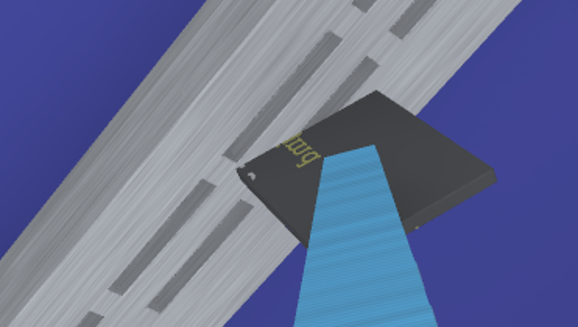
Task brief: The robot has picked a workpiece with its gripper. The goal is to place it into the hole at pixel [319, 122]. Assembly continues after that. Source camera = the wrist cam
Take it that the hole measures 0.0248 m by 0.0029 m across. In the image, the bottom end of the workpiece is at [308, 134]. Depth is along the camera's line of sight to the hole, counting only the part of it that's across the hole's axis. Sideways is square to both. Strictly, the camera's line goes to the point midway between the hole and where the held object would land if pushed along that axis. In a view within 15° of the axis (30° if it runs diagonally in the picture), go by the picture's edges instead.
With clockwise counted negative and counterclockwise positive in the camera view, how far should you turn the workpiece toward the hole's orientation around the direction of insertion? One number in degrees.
+31°

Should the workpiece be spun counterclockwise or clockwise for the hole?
Counterclockwise

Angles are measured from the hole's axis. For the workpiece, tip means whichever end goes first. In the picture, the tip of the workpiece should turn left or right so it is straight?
right

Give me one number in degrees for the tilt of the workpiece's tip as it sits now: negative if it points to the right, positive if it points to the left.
+11°

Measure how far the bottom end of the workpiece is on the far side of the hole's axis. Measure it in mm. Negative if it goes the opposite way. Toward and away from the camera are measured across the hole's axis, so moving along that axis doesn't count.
-4.2

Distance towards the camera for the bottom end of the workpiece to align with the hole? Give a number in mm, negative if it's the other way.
-4.2

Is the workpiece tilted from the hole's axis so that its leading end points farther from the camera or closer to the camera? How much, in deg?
farther, 7 deg

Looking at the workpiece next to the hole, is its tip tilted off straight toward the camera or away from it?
Its tip is tilted off away from the camera.

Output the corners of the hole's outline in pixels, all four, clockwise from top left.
[366, 56], [379, 66], [274, 184], [261, 177]

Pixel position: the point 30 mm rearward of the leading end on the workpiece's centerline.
[407, 216]

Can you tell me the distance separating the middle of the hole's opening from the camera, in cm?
17.7 cm

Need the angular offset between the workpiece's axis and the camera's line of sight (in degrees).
32 deg

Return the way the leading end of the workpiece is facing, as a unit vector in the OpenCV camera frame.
[-0.36, -0.41, 0.84]

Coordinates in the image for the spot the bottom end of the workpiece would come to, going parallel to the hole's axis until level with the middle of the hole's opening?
[295, 110]
